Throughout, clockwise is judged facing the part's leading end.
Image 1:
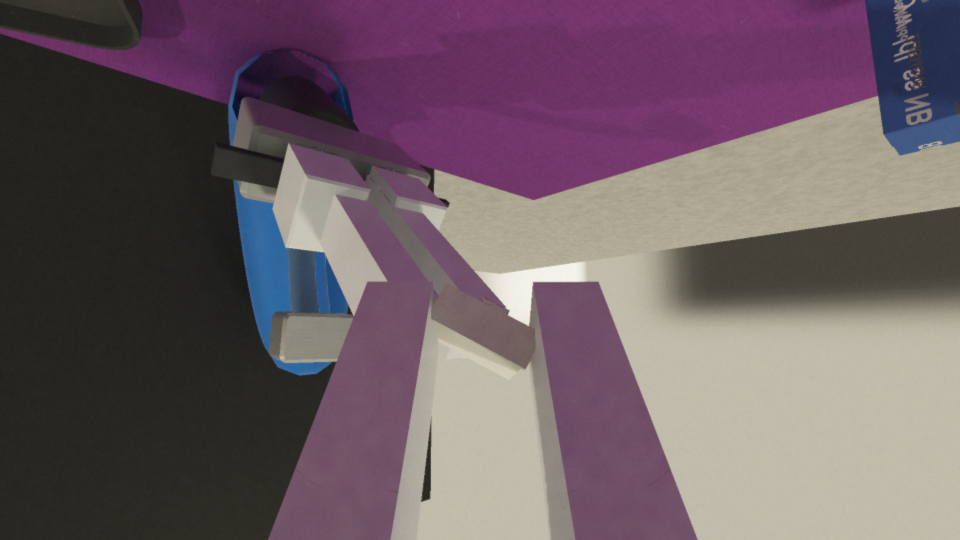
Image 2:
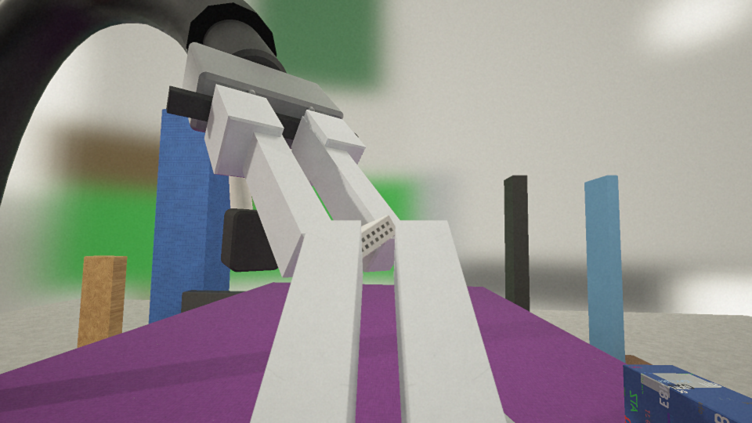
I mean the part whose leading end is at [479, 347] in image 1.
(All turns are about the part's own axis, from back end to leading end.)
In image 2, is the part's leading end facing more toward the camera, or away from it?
toward
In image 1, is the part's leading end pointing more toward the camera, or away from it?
away
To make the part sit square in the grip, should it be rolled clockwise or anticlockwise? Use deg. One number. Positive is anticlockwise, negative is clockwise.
-27.7
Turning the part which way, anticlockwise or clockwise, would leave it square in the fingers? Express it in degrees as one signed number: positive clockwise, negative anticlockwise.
27.7
